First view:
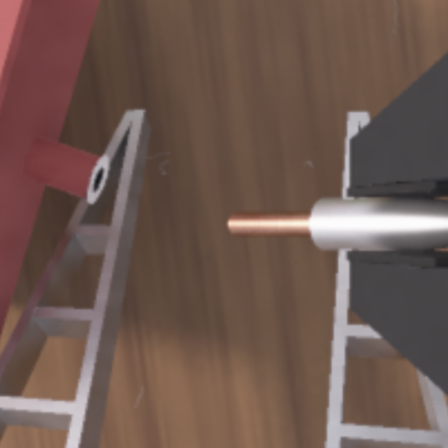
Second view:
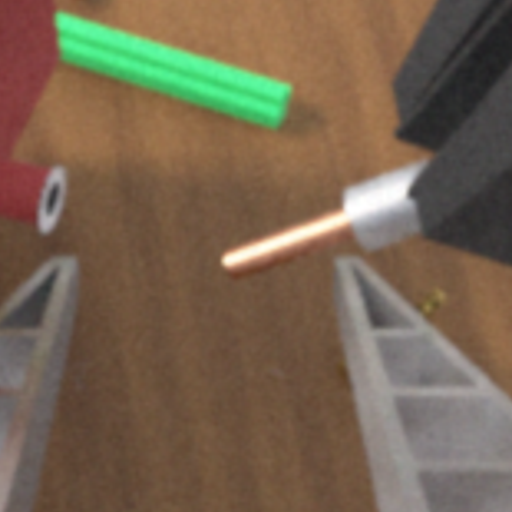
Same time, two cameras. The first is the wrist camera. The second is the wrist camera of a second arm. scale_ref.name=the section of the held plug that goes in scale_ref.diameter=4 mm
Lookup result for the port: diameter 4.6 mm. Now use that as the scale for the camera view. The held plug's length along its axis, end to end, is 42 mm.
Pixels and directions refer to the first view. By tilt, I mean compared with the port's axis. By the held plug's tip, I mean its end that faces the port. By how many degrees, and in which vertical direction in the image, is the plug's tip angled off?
15° down
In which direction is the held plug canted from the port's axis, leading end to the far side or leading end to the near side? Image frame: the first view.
Far side
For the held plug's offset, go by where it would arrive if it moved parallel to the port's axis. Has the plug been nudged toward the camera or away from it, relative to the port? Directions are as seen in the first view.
Away from it
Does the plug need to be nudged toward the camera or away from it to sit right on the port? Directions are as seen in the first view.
Toward it
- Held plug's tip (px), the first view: (233, 223)
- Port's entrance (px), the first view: (98, 179)
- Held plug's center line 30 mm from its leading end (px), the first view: (393, 223)
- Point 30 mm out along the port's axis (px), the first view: (265, 237)
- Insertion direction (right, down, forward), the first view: [-0.93, -0.32, 0.18]
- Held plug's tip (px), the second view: (227, 267)
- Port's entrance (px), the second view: (52, 199)
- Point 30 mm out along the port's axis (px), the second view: (278, 256)
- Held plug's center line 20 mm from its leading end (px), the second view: (373, 214)
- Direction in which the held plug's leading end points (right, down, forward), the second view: [-0.88, 0.32, 0.35]
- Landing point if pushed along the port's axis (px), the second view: (55, 223)
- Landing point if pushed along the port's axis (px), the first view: (106, 180)
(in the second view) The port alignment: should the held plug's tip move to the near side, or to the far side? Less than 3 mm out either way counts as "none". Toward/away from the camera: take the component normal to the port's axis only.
Near side
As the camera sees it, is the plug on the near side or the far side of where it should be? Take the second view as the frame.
the far side
